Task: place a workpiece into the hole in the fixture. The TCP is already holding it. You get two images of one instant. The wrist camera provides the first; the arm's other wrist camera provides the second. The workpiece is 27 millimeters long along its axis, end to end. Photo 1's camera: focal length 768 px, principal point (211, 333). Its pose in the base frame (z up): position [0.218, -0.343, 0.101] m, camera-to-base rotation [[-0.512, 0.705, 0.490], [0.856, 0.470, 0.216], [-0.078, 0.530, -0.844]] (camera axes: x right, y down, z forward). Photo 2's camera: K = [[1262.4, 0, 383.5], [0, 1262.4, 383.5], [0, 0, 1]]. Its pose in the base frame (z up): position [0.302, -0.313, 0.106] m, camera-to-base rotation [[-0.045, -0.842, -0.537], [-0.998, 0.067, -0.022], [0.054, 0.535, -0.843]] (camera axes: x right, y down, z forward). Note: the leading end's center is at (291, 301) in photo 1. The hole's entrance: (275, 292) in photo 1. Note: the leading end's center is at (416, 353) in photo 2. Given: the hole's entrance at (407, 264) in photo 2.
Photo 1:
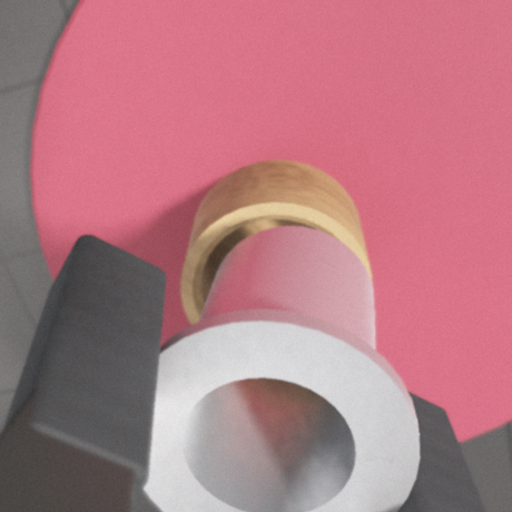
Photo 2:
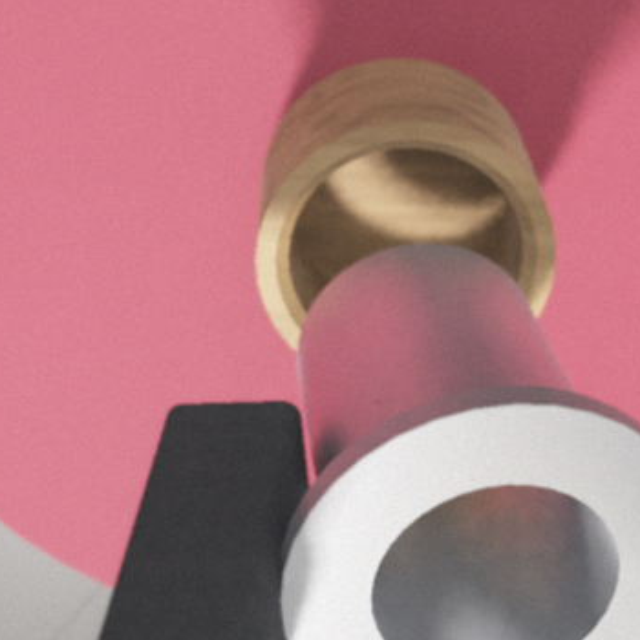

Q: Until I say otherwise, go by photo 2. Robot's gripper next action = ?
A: Tilt the workpiece's back end 5 degrees left, pivoting on its leading end. Move the workpiece 4 mm towards the camera. Then push it straight in.
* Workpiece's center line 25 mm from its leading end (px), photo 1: (269, 437)
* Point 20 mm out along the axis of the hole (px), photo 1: (273, 388)
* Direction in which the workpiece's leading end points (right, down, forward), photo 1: [0.16, -0.50, 0.85]
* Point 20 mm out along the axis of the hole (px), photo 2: (428, 405)
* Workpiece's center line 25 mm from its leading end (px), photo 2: (489, 567)
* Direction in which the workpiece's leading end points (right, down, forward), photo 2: [-0.14, -0.51, 0.85]
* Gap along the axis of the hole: 8 mm
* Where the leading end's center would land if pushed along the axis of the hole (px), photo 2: (409, 304)
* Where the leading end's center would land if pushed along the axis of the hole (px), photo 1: (291, 270)
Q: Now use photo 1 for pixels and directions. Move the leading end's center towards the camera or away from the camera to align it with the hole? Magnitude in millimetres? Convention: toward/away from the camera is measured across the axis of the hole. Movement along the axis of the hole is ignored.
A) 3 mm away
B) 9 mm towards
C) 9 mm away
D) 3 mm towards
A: A
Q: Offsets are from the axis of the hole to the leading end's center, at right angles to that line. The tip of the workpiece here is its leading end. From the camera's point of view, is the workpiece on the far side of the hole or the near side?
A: The near side
